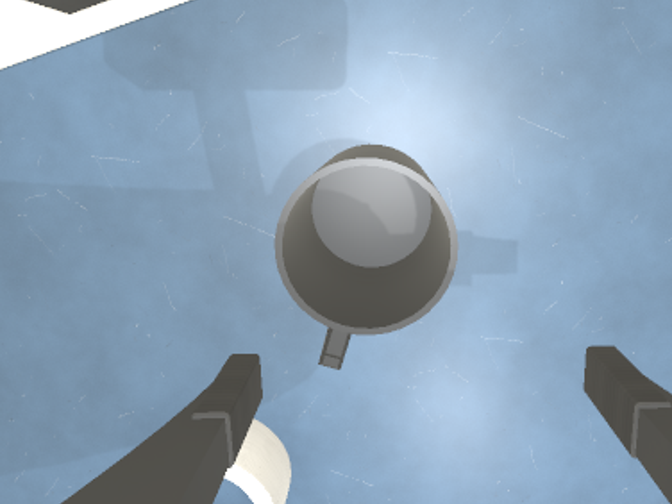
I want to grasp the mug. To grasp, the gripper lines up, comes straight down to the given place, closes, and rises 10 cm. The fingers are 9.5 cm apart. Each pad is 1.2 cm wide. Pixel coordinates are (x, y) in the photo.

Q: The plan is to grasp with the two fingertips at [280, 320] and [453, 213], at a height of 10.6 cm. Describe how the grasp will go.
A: The fingers miss it, and close on air.
